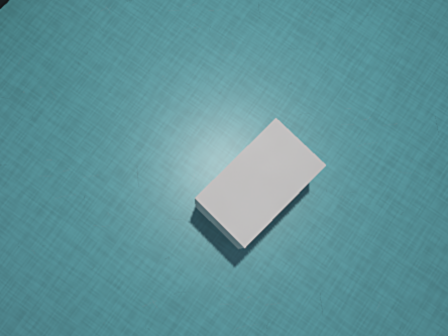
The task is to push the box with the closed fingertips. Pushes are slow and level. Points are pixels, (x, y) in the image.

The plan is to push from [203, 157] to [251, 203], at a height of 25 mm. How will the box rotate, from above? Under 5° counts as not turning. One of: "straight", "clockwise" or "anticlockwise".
anticlockwise
